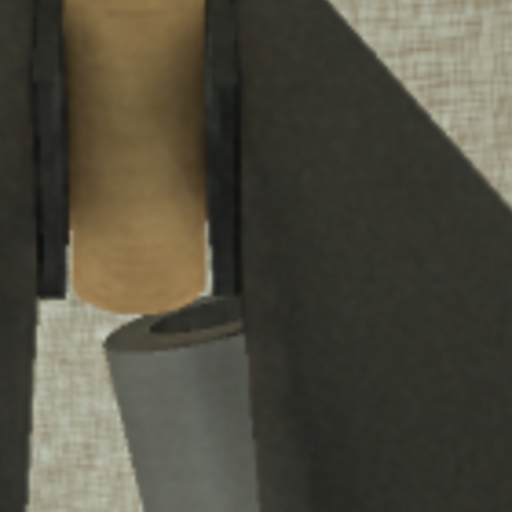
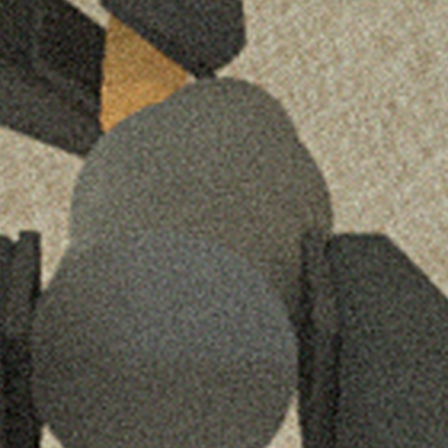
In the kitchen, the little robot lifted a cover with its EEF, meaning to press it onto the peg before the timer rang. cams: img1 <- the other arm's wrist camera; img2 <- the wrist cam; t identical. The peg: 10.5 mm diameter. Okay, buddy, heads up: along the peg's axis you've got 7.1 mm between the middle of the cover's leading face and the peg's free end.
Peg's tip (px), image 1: (139, 280)
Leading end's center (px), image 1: (215, 313)
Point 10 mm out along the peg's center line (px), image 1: (141, 392)
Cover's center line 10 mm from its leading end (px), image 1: (244, 432)
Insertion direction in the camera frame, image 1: [-0.01, -0.95, -0.32]
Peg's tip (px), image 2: (144, 117)
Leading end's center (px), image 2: (221, 155)
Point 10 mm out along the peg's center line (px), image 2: (142, 166)
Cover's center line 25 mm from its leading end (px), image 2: (205, 208)
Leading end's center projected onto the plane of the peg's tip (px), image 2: (220, 121)
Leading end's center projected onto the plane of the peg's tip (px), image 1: (215, 235)
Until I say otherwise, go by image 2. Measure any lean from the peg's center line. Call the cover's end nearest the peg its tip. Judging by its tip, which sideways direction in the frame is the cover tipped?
Right
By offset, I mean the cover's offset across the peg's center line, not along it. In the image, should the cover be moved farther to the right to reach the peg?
No
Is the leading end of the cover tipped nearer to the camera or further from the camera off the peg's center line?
Further
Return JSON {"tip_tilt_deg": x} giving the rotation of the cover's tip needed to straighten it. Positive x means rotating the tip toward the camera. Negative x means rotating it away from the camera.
{"tip_tilt_deg": 22.9}
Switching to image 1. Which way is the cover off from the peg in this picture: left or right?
right
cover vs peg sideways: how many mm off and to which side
6.0 mm, right
